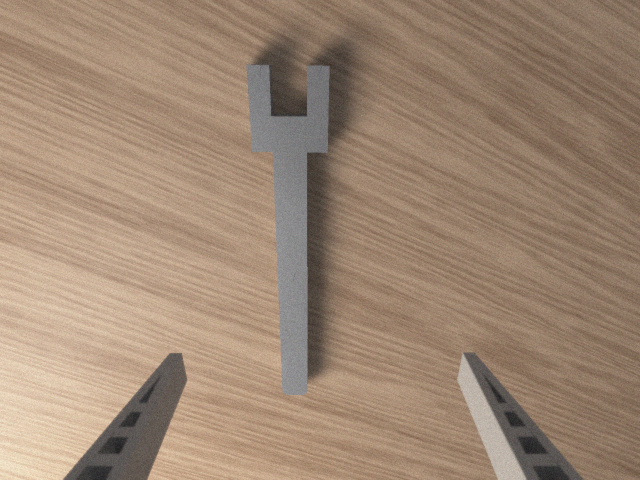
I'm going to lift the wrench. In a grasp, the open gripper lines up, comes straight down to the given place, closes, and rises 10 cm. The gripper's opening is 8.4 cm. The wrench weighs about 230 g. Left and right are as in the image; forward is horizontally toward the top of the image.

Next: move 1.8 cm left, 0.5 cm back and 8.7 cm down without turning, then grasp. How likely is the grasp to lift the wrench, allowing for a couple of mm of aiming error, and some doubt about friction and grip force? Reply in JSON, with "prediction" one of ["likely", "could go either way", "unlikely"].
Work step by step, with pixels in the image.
Open fingertips: (206, 250) and (368, 250)
Their height above the table: 0.4 cm
Way in: clear.
The fingers overlap it by 0.5 cm from their tips.
Width at the pads: 1.4 cm
Once gripped, the pads press on it head-on.
Weight: about 230 g
Center of mass: (292, 244), 0.4 cm horizontally from the middle of where it's gripped
The pads can hold that.
Answer: {"prediction": "likely"}
